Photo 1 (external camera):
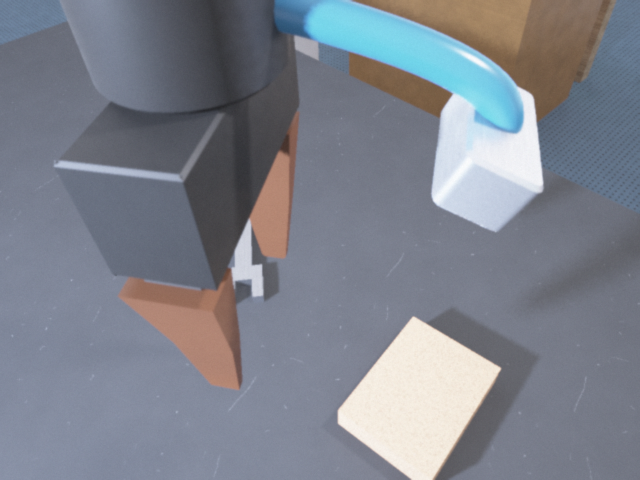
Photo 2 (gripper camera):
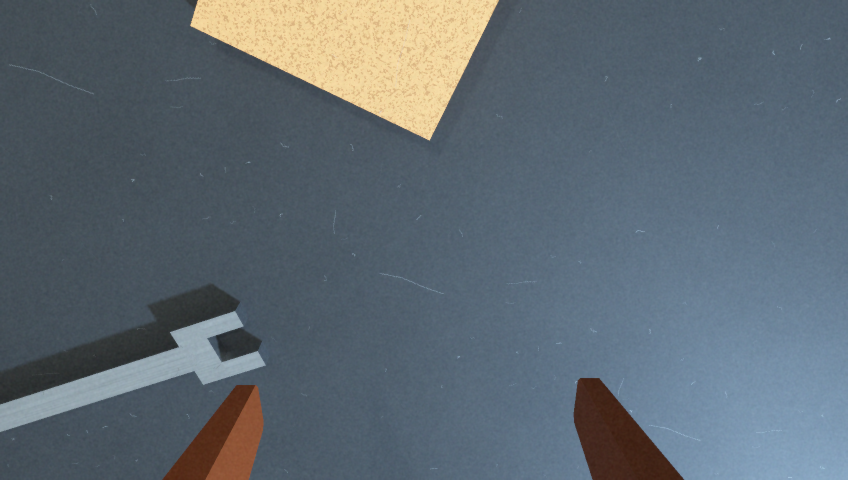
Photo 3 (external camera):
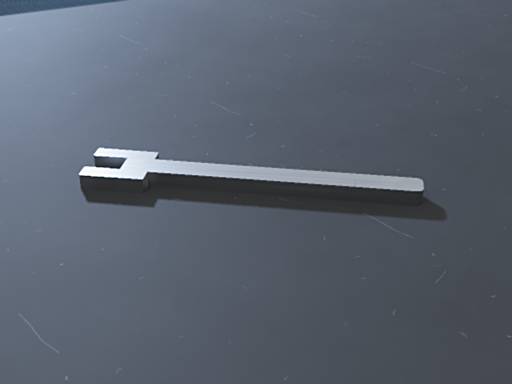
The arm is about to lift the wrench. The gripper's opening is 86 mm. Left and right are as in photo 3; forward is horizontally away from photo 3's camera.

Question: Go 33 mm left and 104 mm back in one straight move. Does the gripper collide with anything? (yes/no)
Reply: no
